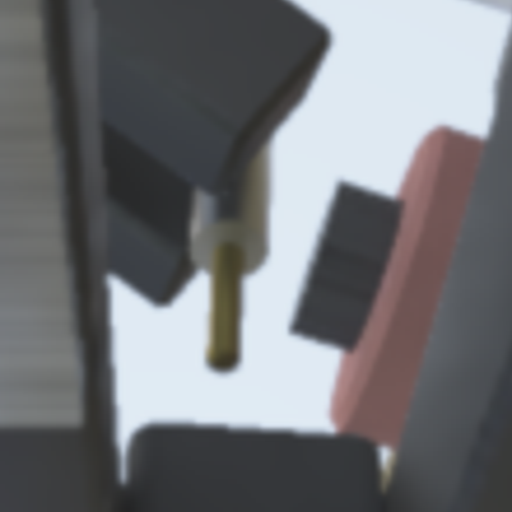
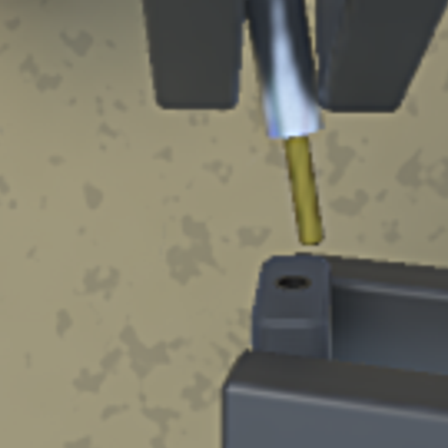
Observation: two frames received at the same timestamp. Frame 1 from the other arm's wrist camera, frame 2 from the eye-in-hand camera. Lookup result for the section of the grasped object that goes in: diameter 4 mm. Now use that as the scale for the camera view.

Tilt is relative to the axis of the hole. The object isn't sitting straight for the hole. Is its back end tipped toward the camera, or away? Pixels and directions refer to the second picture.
Away
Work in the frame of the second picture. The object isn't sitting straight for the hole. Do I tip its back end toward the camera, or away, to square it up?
Toward
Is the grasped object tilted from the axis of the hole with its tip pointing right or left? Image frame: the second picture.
right
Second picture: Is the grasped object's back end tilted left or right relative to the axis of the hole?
left
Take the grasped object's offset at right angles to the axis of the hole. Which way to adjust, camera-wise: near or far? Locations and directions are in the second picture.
Far.
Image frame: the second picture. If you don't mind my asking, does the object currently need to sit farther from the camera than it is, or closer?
farther
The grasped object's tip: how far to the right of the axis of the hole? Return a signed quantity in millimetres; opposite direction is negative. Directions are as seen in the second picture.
3.2
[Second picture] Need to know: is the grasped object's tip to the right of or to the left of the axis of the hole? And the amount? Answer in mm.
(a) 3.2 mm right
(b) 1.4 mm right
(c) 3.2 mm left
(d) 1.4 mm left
a
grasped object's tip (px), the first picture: (222, 366)
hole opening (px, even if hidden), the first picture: (257, 450)
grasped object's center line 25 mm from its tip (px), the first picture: (231, 209)
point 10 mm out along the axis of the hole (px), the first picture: (254, 374)
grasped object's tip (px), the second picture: (312, 243)
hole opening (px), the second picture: (292, 282)
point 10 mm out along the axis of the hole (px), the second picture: (291, 224)
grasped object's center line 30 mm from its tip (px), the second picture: (282, 54)
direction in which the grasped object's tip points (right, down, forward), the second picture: [0.16, 0.98, 0.11]
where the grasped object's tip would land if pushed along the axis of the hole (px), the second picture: (313, 293)
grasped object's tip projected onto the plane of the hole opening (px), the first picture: (224, 431)
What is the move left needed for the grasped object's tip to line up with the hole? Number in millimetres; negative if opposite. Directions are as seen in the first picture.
-3.6
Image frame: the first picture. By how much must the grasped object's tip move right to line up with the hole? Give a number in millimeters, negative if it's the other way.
3.6
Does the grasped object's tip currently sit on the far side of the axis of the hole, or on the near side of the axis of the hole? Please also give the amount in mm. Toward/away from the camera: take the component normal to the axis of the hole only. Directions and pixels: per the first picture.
near side, 4.2 mm
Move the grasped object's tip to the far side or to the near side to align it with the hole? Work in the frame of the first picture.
far side
